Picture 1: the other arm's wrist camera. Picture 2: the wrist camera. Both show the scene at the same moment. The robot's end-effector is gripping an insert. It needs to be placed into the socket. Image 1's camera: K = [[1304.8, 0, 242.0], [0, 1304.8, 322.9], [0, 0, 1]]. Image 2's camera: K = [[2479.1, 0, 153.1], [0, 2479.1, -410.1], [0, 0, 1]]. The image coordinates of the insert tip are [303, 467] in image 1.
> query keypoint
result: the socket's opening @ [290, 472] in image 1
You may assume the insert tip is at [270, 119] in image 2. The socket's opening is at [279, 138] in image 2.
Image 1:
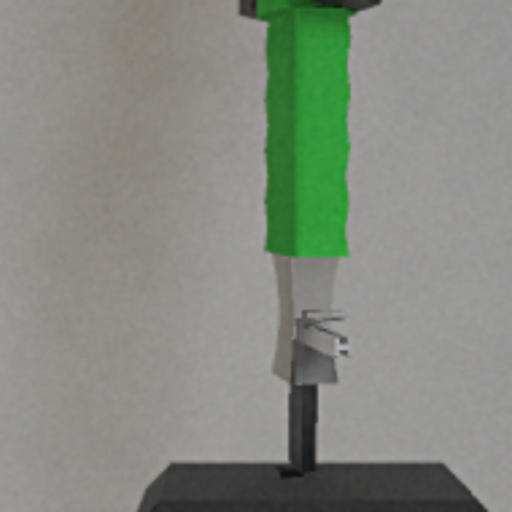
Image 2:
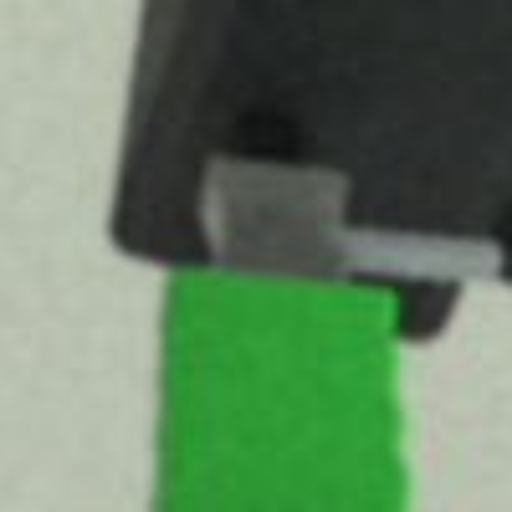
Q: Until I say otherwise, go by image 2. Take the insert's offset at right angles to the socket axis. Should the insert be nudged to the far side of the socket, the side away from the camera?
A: Yes
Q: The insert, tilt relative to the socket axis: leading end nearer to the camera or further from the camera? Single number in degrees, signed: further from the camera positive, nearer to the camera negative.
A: -1
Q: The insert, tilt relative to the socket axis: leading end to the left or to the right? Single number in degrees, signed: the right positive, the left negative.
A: -2
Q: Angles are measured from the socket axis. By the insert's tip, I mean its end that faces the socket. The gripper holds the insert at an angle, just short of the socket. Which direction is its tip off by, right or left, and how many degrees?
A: Left, 2 degrees
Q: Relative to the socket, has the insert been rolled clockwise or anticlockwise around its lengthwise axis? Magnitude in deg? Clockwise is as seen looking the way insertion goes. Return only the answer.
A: 11° anticlockwise
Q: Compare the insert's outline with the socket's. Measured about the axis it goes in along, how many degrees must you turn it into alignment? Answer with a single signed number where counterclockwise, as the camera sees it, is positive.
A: -11 degrees
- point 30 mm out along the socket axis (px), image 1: [290, 103]
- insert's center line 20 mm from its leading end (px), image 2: [276, 347]
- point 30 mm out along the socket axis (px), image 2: [263, 504]
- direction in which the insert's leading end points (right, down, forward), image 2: [0.03, -0.36, 0.93]
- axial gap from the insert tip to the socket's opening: 0.2 mm
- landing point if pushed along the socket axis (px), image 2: [271, 116]
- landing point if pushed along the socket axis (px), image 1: [303, 470]
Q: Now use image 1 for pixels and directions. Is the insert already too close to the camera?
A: No
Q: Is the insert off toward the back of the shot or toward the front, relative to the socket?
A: Toward the back
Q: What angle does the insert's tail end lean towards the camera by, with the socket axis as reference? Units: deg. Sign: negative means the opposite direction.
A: 2
